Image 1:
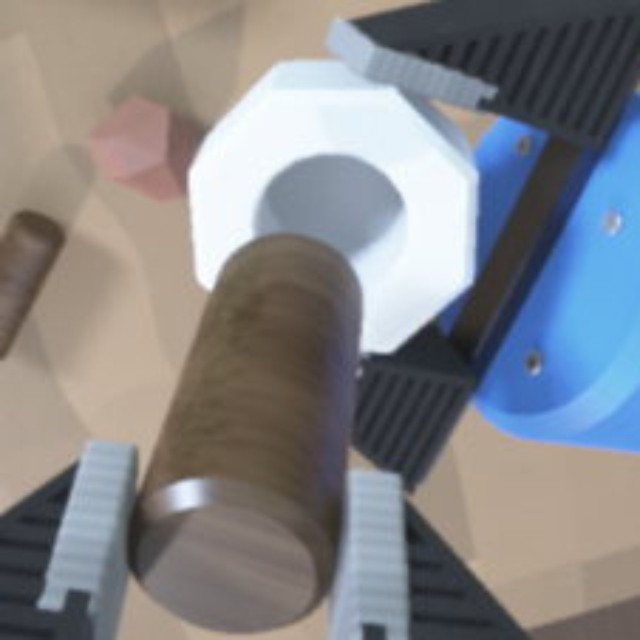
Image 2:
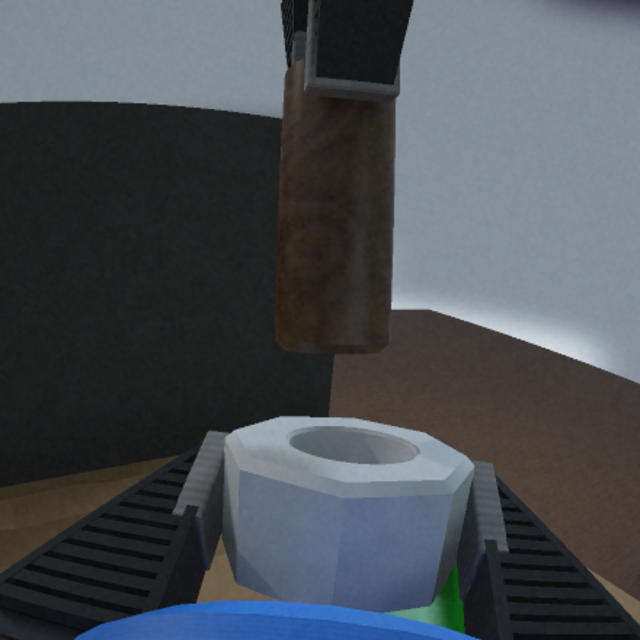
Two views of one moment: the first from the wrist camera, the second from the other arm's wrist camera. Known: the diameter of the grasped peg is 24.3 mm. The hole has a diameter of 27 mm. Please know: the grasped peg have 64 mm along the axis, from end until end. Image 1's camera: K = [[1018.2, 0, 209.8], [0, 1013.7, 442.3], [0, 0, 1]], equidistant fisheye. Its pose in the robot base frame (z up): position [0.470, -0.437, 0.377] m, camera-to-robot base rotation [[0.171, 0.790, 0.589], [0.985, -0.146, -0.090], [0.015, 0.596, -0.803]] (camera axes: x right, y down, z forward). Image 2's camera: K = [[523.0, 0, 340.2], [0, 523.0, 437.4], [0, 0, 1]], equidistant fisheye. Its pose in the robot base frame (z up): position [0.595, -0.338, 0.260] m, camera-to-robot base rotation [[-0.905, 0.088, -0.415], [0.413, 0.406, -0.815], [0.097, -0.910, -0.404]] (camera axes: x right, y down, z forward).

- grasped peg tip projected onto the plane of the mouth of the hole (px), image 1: x=296, y=250

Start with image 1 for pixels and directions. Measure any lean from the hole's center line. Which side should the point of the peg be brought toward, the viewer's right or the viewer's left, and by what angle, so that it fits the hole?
The viewer's left, 1.8°

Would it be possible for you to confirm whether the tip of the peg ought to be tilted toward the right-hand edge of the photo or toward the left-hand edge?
It ought to be tilted toward the left-hand edge.

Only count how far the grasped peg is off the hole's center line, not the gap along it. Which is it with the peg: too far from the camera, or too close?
Too far from the camera, 5.2 mm.
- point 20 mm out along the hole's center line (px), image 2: x=363, y=348
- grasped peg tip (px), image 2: x=332, y=350
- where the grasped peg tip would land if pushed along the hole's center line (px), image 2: x=324, y=434
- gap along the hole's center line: 18.6 mm
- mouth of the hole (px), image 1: x=332, y=227
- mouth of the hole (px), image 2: x=353, y=443
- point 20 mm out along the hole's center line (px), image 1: x=328, y=273
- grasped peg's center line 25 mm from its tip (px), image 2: x=335, y=233
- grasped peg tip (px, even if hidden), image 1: x=289, y=295

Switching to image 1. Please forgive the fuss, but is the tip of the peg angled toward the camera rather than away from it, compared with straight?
Yes

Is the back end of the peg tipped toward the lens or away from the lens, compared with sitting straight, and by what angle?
Away from the lens, 4.1°

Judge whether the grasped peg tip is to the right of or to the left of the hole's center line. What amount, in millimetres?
5.7 mm left

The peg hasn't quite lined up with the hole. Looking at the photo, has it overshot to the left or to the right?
It has overshot to the left.
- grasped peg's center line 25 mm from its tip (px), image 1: x=270, y=381

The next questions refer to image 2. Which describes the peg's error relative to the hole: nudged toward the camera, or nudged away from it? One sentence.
It's nudged away from the camera.
